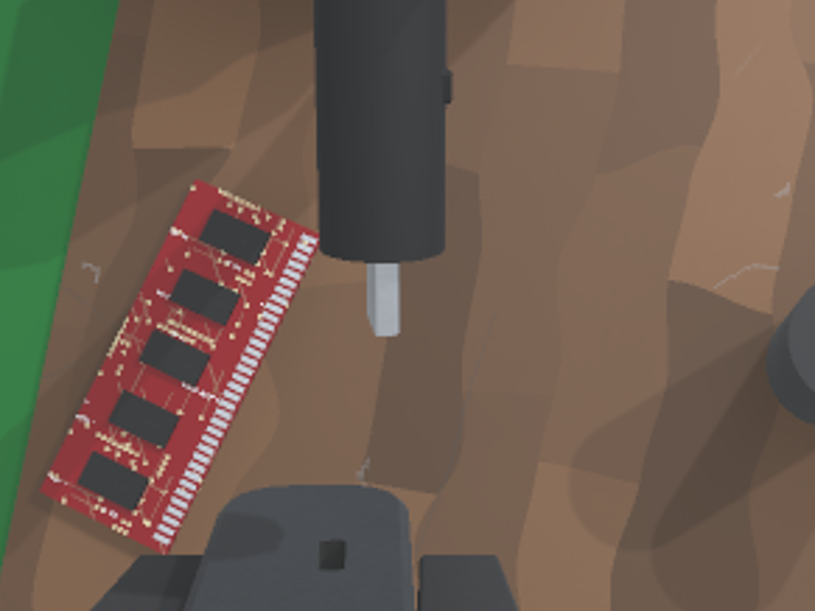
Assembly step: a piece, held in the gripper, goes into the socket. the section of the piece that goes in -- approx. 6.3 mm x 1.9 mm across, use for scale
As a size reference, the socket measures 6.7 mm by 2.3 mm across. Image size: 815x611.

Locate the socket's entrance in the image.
(331, 554)
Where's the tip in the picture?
(382, 325)
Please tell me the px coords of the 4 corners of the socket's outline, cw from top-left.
(320, 540), (346, 539), (344, 569), (316, 570)
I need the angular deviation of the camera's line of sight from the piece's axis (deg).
74
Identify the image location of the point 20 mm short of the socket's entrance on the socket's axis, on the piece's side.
(327, 324)
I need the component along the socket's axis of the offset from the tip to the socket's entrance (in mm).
20
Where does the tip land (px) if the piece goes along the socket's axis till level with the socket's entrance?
(385, 556)
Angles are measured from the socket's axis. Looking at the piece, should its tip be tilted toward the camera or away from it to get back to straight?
toward
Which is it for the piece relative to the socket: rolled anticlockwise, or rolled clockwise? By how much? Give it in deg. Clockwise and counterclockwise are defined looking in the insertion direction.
7 deg anticlockwise
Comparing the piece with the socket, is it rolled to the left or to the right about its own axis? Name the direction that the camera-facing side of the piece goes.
right
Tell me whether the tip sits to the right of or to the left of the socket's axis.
right
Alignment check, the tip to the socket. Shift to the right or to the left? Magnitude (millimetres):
5 mm left
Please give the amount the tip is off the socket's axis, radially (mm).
5
